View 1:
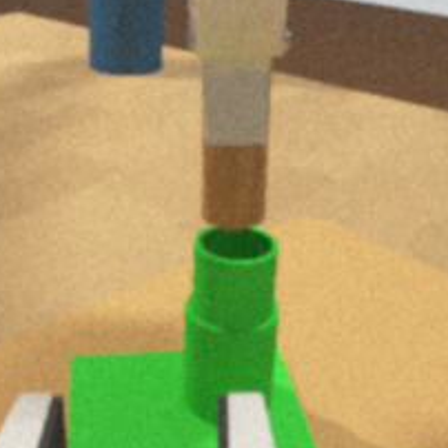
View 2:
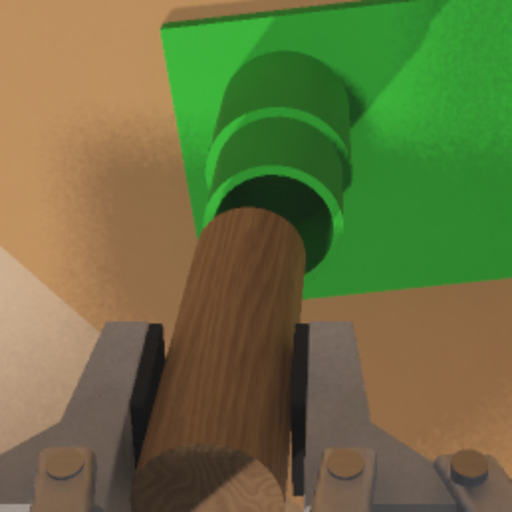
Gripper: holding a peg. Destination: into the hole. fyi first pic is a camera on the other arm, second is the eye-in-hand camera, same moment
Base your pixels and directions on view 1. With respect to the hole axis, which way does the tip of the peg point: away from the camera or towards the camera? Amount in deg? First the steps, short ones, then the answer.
If it were straight, the peg would be seen about 64° from end-on
It's seen about 66° from end-on
Its back end leans 66 - 64 = 2° away from the camera, so its tip points towards the camera
Answer: Towards, 2°

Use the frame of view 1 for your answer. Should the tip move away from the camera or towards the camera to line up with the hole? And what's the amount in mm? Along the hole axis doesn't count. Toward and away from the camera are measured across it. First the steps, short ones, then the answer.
View 1: tip at (233, 215), hole at (236, 242)
View 2: tip at (250, 255), hole at (273, 229)
Let g be the gap along the axis, d the offset away from view 1's camera, and s the offset to the right in view 1
s ≈ -1.6 mm
In view 1 it looks 8.2 mm out along the axis: 0.89 g + 0.46 d = 8.2
In view 2 it looks -3.6 mm across the axis (right is positive): -1.0 d - 0.02 s = -3.6
Solving: g = 7.3 mm, d = 3.6 mm
Answer: Towards, 3.6 mm
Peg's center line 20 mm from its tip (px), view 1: (234, 153)
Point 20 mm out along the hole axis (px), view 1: (240, 182)
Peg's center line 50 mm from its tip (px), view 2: (215, 458)
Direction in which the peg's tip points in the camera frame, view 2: [0.02, -0.35, 0.94]
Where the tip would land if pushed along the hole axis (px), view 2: (253, 235)
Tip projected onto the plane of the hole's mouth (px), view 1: (231, 236)

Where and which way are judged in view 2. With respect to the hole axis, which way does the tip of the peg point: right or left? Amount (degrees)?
Right, 1°
